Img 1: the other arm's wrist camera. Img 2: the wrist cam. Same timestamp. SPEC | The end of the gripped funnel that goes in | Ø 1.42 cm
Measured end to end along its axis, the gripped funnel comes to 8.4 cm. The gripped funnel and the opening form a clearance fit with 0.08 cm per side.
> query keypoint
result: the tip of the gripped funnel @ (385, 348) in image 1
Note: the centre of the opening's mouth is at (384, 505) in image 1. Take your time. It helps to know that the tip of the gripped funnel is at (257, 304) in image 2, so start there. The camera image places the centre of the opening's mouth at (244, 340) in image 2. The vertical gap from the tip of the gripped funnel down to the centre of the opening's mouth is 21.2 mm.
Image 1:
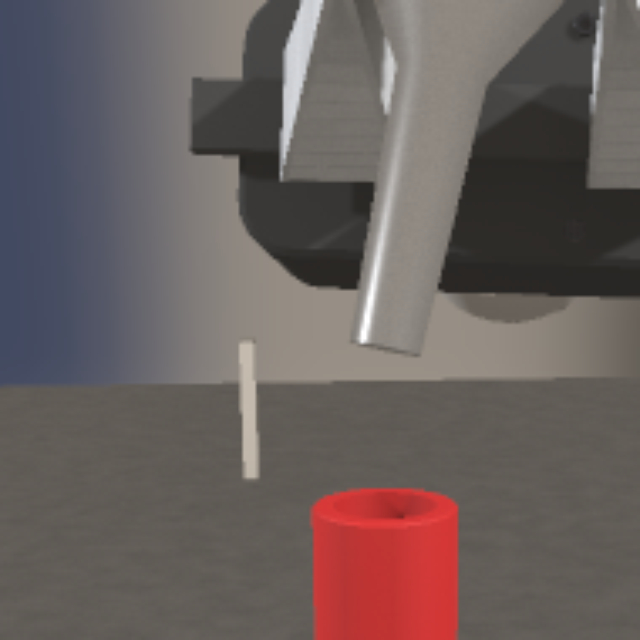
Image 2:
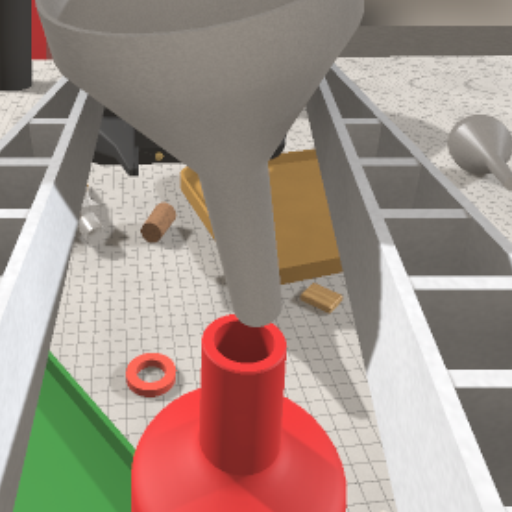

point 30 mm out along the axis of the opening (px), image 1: (383, 305)
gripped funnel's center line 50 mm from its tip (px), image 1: (452, 23)
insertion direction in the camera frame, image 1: [0.01, 0.94, 0.33]
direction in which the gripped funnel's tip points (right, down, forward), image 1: [-0.20, 0.97, 0.10]
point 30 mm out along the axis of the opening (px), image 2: (249, 236)
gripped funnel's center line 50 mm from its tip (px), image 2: (225, 127)
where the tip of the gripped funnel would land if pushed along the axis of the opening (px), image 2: (253, 383)
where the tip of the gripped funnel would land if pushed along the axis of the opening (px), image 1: (385, 482)

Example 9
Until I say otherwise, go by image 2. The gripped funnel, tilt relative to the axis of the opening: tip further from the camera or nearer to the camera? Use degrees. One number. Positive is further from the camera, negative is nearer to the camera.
16

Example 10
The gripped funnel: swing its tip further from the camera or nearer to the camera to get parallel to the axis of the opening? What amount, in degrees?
nearer, 16°

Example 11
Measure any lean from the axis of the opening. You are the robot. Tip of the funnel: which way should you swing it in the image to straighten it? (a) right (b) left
b

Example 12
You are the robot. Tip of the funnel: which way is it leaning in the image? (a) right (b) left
a

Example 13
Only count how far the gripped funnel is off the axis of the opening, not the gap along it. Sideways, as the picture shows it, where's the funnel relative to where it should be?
Too far right

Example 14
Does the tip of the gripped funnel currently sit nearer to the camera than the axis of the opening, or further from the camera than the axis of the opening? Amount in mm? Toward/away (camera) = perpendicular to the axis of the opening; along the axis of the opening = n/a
nearer, 14.1 mm
